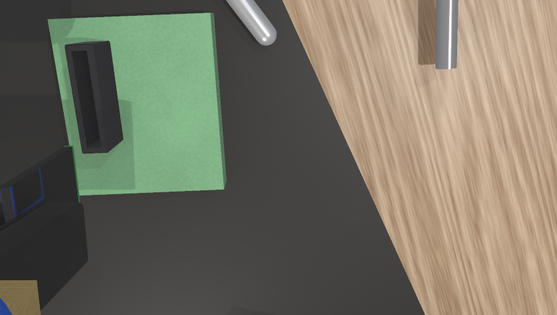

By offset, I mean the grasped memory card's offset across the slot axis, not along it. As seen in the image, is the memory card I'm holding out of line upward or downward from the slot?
downward
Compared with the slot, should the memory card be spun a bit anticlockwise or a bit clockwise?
anticlockwise
